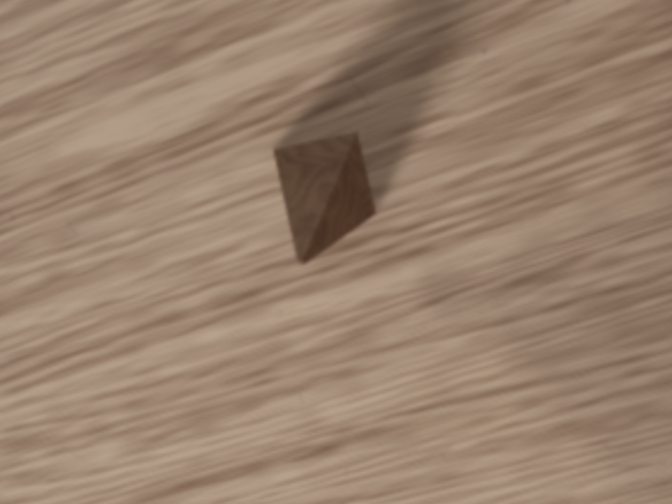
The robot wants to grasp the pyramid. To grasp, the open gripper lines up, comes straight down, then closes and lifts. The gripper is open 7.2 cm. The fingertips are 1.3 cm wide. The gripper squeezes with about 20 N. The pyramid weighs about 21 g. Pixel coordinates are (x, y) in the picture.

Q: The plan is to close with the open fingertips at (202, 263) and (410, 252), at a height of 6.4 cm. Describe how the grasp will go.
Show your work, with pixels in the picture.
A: Way in: clear.
The fingers overlap it by 2.0 cm from their tips.
Width at the pads: 0.9 cm
Once gripped, the pads press on it about 10° from head-on.
Weight: about 21 g
Center of mass: (320, 199), 0.2 cm horizontally from the middle of where it's gripped
The pads can hold that.
Answer: It's held firmly, and lifts cleanly.
